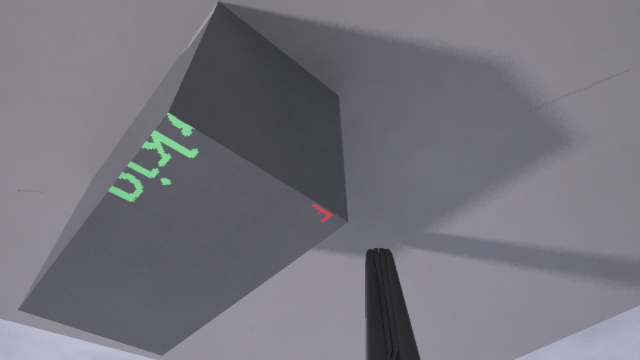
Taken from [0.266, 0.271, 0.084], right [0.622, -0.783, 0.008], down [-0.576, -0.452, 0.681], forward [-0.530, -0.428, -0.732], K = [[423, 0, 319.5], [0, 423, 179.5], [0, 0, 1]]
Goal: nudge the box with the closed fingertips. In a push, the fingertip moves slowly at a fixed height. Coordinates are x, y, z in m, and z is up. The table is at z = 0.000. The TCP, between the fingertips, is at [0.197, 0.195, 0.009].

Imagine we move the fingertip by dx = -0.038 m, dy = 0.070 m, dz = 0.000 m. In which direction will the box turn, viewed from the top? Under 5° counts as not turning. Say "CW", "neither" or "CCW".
CW

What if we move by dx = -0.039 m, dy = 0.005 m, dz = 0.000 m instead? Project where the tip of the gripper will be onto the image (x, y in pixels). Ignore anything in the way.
[286, 306]
